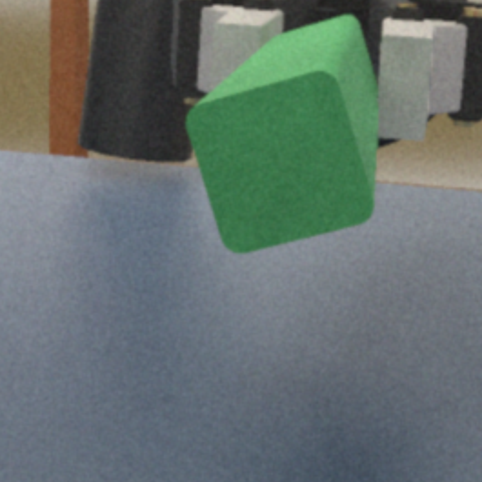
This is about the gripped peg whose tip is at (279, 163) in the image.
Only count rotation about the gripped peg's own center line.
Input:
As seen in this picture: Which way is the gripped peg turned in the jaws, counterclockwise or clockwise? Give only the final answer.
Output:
counterclockwise

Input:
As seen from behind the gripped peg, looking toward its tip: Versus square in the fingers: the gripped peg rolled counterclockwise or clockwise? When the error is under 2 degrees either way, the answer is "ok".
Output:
clockwise

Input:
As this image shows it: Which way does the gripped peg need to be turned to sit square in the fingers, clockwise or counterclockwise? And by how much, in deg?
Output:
clockwise, 21 degrees

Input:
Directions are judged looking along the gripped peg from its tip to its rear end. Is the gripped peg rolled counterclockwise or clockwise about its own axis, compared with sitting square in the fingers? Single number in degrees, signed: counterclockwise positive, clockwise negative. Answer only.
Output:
21
